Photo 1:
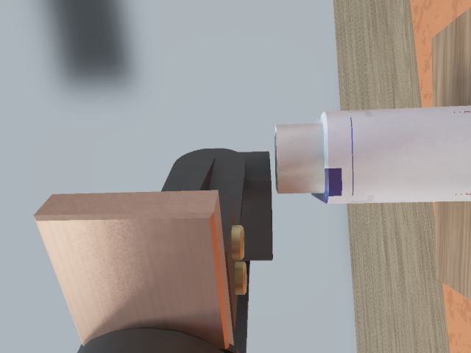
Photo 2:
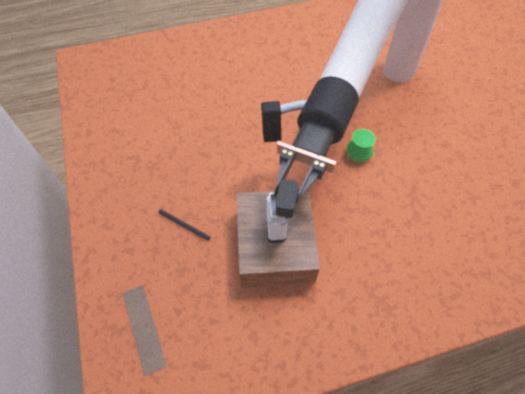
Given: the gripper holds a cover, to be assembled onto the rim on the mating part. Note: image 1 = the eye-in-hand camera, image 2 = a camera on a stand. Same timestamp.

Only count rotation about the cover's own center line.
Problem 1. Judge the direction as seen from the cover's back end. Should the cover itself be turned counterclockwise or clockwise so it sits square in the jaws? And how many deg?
Clockwise, 12°
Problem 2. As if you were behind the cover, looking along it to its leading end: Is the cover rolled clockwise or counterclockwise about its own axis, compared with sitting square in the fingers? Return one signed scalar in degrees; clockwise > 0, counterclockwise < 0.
-12
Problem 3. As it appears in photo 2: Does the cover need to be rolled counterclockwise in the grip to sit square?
No
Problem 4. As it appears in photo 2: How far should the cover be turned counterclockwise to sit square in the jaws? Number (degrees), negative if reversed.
-12
